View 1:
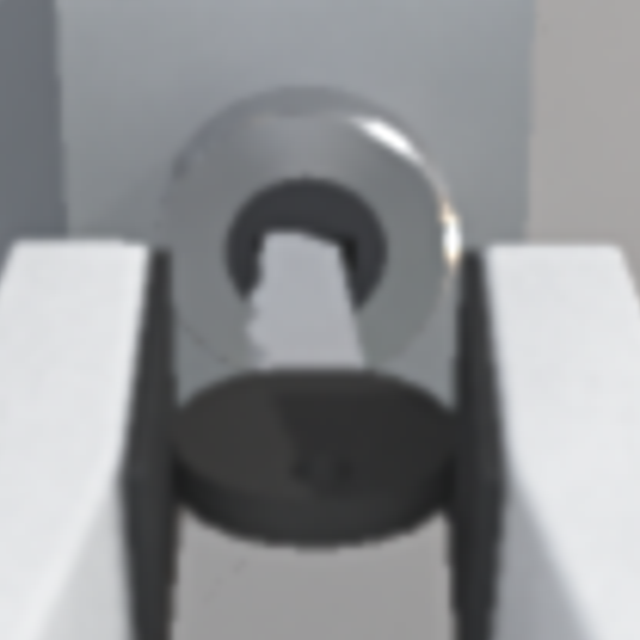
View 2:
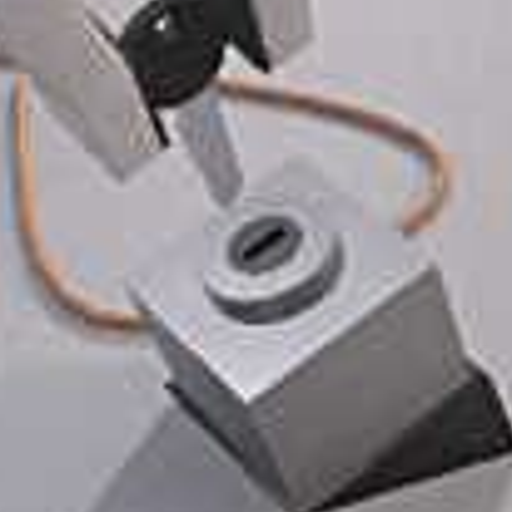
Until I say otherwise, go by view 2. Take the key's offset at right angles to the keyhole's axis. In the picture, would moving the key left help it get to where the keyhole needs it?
No
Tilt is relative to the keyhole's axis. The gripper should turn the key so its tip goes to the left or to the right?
So the tip goes to the right.
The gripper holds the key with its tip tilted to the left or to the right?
The tip is tilted to the left.
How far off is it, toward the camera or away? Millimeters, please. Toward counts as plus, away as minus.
-4 mm
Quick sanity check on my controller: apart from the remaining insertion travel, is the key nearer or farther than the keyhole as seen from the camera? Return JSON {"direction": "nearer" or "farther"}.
{"direction": "farther"}
